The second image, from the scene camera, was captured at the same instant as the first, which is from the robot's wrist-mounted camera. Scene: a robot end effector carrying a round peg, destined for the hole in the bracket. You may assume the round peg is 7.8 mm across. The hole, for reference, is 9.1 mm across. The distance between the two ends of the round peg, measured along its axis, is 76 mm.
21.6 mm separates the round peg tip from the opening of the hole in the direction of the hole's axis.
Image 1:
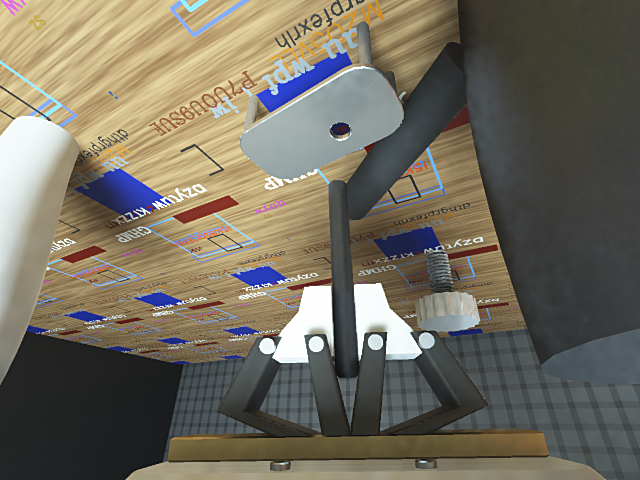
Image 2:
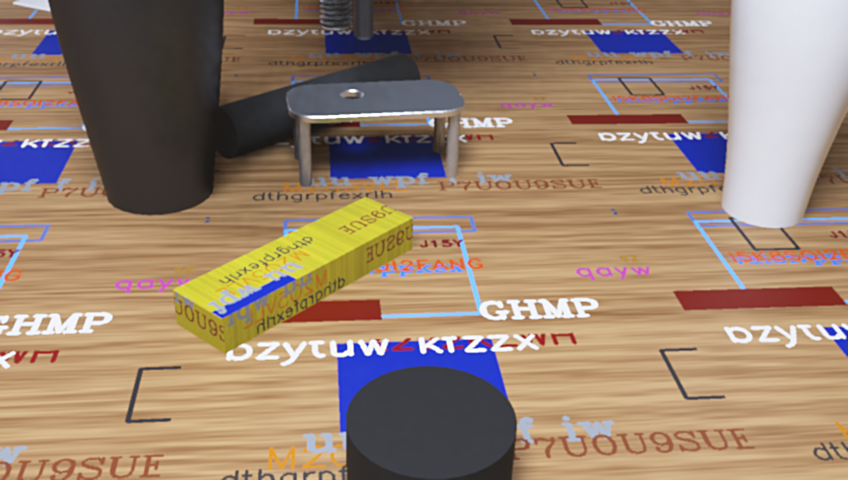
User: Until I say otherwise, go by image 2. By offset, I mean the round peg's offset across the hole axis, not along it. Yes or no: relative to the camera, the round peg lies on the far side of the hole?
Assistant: Yes
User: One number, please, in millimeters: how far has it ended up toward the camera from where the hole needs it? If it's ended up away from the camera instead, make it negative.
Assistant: -7.0 mm
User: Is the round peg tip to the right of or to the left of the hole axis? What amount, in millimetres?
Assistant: Right, 4.8 mm
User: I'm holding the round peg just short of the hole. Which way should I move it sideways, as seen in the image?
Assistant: Left.
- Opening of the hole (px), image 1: (340, 131)
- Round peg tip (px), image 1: (337, 183)
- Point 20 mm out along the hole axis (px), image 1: (341, 166)
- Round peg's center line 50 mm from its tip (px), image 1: (343, 299)
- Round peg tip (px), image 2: (363, 38)
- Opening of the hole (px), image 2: (352, 94)
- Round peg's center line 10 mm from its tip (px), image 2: (363, 13)
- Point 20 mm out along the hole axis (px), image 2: (351, 47)
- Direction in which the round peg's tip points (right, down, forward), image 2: [-0.02, 0.90, 0.43]
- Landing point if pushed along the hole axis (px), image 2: (363, 88)
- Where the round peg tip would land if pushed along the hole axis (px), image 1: (336, 146)
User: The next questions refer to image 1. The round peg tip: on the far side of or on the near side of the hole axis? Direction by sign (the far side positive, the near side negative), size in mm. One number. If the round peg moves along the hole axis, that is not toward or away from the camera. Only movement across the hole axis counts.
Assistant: +8.4
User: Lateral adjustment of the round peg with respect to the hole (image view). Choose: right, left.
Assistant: Right
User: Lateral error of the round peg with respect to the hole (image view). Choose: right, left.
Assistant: Left
